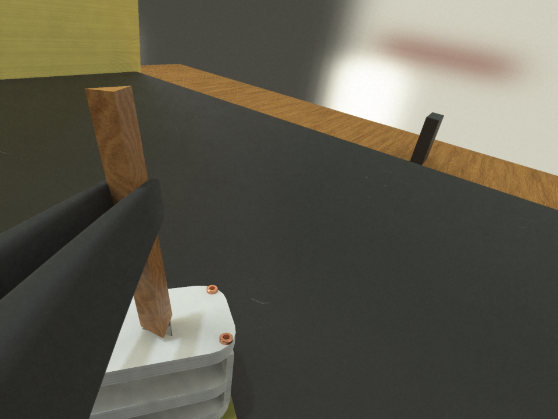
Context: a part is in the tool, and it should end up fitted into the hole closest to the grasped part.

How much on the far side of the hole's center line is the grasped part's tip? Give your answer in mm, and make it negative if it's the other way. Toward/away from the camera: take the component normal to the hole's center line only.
-2.0

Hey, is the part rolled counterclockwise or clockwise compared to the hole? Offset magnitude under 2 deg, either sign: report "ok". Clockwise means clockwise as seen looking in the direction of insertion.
clockwise

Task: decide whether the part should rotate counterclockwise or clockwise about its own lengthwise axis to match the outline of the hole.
counterclockwise

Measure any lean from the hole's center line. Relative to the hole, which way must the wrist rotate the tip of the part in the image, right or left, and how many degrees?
Left, 7 degrees

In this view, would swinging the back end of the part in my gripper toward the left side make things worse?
Yes

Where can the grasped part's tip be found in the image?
[159, 326]

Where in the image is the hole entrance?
[161, 326]

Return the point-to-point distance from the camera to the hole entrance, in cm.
16.3 cm

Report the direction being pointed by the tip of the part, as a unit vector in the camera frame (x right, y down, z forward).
[0.00, 0.90, 0.44]

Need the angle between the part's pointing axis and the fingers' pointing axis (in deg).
90

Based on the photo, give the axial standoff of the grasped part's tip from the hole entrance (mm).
1.9

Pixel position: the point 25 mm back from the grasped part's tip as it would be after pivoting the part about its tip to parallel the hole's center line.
[157, 276]

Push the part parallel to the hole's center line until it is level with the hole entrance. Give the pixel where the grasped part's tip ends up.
[159, 329]
